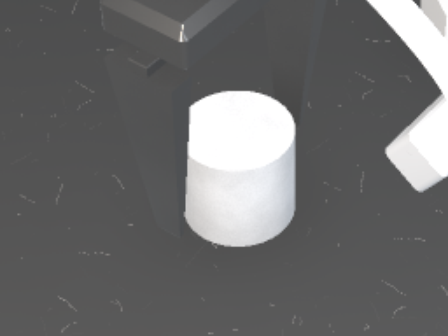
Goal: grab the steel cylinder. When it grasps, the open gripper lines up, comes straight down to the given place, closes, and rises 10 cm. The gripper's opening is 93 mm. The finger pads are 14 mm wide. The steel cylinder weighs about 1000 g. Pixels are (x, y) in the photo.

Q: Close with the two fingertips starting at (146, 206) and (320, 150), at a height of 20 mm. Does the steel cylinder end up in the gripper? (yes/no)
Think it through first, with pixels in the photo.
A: Way in: clear.
The fingers overlap it by 32 mm from their tips.
Width at the pads: 56 mm
Once gripped, the pads press on it head-on.
Weight: about 1000 g
Center of mass: (238, 168), 0 mm horizontally from the middle of where it's gripped
The pads can hold that.
Answer: yes
